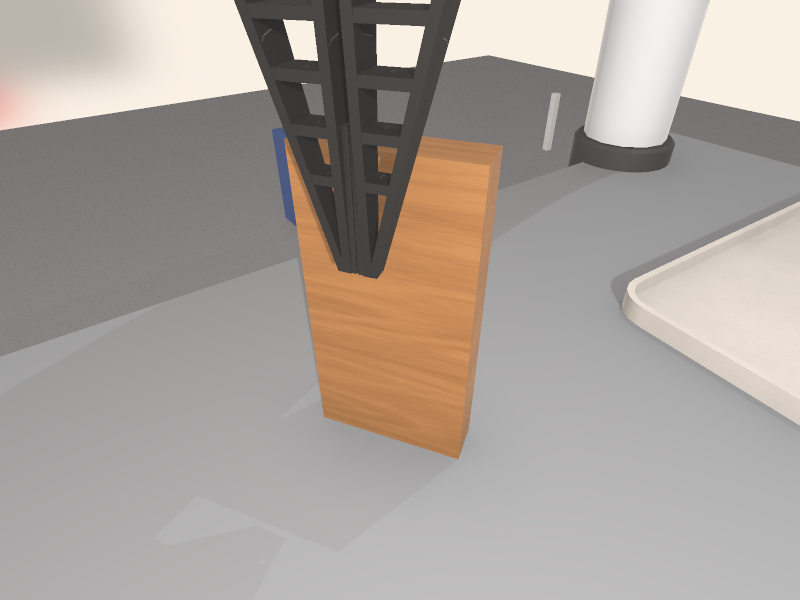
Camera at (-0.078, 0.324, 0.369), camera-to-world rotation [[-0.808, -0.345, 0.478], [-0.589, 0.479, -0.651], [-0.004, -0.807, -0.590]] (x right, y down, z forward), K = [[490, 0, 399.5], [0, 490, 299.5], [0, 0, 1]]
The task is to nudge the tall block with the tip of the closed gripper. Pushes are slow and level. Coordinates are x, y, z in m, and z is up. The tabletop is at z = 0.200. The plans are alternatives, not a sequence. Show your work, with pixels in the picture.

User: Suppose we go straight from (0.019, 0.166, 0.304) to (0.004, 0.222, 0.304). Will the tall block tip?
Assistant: Center of mass: (393, 311)
Path: (439, 151) to (379, 214)
The push is 0.104 m up, and the edge of the base is 0.008 m past the center of mass.
Tipping takes table friction over about 0.1, and most tables have more.
Answer: Yes.

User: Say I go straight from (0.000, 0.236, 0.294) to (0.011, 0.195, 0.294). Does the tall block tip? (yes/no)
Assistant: Center of mass: (393, 311)
Path: (361, 270) to (412, 209)
The push is 0.094 m up, and the edge of the base is 0.008 m past the center of mass.
Tipping takes table friction over about 0.1, and most tables have more.
Answer: yes
